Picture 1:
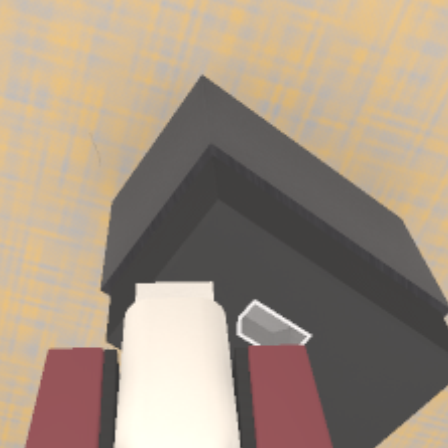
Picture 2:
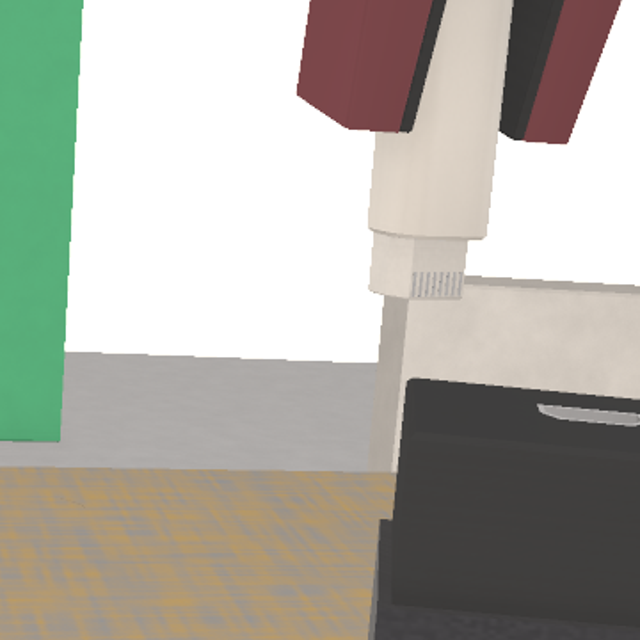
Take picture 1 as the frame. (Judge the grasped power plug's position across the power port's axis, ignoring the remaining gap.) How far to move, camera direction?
19.8 mm away from the camera.
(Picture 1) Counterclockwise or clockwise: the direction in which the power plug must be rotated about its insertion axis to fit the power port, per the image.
clockwise
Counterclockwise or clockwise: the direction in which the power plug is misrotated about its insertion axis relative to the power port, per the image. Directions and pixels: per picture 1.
counterclockwise
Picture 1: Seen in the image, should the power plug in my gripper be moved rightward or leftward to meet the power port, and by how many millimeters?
Rightward, 17.8 mm
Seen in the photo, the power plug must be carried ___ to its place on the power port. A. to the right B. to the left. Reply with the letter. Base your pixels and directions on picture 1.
A
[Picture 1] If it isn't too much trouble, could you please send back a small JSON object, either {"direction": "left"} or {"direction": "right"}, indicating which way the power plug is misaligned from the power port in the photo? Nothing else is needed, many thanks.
{"direction": "left"}
